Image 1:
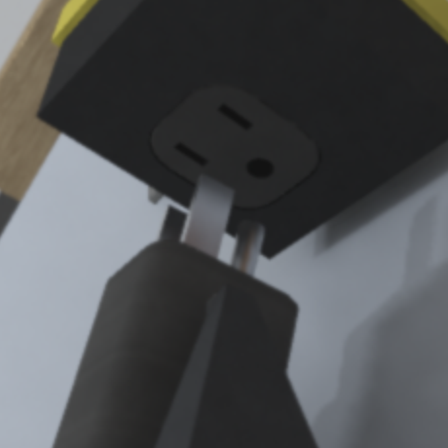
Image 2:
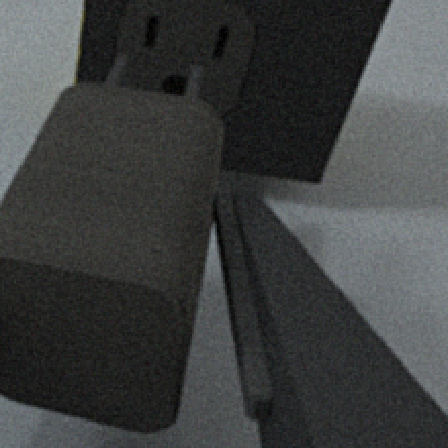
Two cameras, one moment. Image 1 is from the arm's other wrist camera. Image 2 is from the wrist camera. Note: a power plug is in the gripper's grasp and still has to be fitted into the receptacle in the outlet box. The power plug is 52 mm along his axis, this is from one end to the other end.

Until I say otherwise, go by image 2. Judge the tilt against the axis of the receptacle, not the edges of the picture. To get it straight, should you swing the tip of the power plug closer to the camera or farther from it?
closer

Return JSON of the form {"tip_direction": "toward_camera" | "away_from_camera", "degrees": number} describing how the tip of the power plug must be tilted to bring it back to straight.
{"tip_direction": "toward_camera", "degrees": 2}

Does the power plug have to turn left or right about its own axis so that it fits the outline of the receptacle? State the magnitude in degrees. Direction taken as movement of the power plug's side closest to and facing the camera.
right, 7°

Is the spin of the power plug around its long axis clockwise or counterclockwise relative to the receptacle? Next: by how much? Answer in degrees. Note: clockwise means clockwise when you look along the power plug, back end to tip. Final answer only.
counterclockwise, 7°

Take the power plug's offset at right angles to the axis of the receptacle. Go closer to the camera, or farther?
Closer.

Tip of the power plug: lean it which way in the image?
Left

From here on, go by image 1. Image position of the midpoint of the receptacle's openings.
(235, 151)

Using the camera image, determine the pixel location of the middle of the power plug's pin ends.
(224, 211)

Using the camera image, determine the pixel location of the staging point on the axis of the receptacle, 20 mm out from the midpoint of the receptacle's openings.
(223, 235)

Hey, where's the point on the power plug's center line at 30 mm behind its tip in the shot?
(185, 361)

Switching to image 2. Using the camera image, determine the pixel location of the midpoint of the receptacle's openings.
(181, 60)

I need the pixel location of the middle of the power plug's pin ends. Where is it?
(158, 100)

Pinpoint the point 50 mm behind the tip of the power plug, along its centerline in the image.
(78, 336)

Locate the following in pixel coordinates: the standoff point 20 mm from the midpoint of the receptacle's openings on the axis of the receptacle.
(180, 127)

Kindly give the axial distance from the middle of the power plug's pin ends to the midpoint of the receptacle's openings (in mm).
11.0 mm

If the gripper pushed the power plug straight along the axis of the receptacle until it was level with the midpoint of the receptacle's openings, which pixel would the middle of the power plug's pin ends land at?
(159, 66)

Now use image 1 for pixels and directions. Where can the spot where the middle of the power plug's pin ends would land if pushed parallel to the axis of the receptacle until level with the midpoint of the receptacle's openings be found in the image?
(231, 167)
